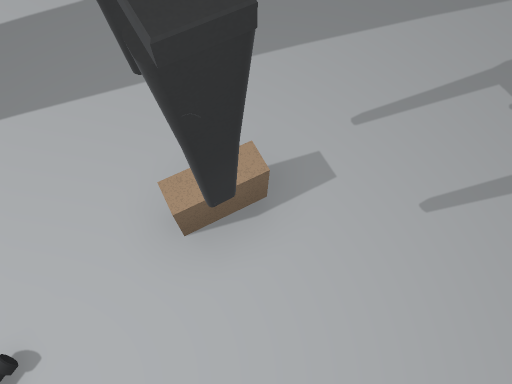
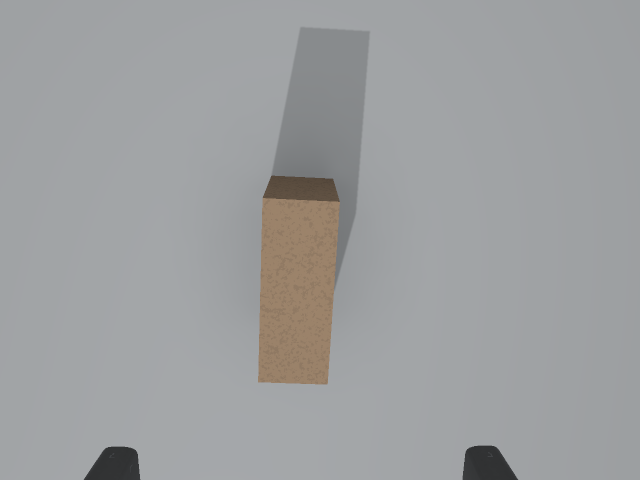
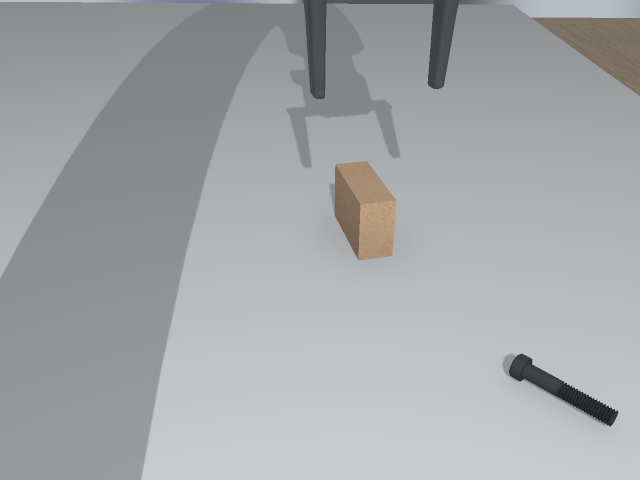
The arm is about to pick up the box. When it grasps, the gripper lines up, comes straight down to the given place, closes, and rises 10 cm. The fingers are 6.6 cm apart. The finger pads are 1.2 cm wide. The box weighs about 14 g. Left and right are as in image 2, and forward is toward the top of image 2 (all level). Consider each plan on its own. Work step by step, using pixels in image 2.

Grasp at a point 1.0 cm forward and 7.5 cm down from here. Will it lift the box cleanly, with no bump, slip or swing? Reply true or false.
Open fingertips: (204, 283) and (400, 284)
Their height above the table: 2.8 cm
Way in: clear.
The fingers overlap it by 1.3 cm from their tips.
Width at the pads: 2.2 cm
Once gripped, the pads press on it head-on.
Weight: about 14 g
Center of mass: (297, 274), 0.1 cm horizontally from the middle of where it's gripped
The pads can hold that.
Answer: true

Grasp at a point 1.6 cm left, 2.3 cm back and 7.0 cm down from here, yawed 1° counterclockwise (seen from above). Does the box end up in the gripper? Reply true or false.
Open fingertips: (161, 381) and (353, 377)
Their height above the table: 3.2 cm
Way in: clear.
The fingers overlap it by 0.8 cm from their tips.
They meet a corner or a slope.
That's too steep for friction to hold.
Answer: false
